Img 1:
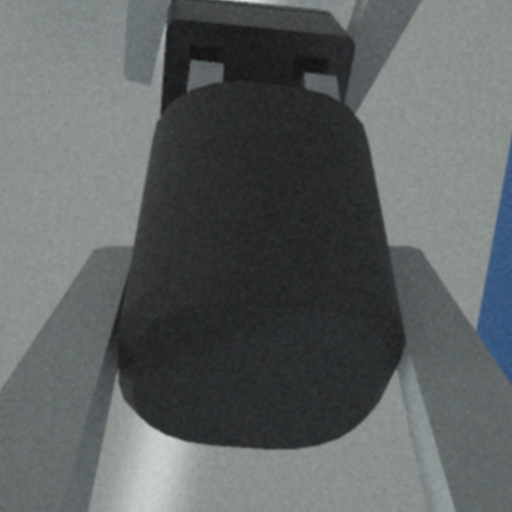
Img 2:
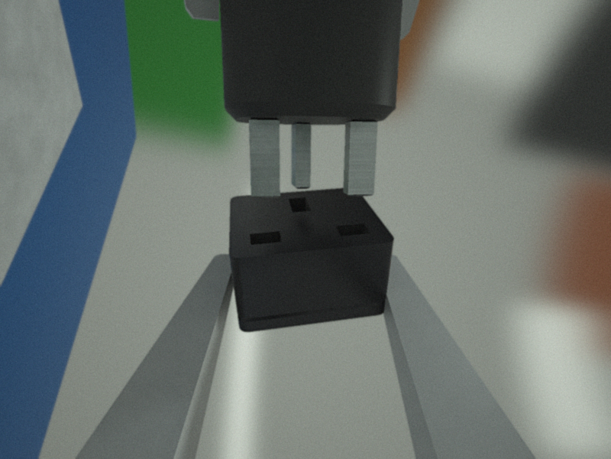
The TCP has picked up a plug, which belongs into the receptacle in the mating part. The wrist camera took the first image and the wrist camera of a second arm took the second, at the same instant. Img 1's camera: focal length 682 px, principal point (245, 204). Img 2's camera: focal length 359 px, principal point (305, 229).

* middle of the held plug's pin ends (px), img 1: (256, 114)
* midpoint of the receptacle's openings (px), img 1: (253, 106)
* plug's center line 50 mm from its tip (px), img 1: (256, 311)
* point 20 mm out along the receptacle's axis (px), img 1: (263, 144)
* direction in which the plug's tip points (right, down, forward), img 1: [0.01, -0.69, 0.72]
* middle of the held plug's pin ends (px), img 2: (305, 190)
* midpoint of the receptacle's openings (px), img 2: (303, 216)
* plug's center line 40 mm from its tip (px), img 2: (306, 18)
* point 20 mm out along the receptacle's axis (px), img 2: (302, 143)
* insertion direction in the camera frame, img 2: [0.01, 0.87, 0.49]
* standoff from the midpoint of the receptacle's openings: 8 mm
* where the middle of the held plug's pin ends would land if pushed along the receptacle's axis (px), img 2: (305, 218)
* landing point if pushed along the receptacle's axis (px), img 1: (252, 100)

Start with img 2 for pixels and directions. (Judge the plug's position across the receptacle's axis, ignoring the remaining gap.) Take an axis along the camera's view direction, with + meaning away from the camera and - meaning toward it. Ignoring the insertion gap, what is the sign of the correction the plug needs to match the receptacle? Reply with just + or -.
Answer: +

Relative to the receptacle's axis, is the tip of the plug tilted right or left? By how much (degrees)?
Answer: left, 1°

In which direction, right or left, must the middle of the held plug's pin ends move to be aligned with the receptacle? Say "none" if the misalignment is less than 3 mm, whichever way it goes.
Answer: none

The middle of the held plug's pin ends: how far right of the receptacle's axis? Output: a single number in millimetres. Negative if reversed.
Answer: 1

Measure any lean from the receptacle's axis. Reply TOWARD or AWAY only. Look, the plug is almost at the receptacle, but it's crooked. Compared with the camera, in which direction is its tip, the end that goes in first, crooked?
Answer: TOWARD

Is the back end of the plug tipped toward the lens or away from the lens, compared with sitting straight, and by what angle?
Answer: Away from the lens, 16°

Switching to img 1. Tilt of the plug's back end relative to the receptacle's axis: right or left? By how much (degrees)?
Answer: left, 9°
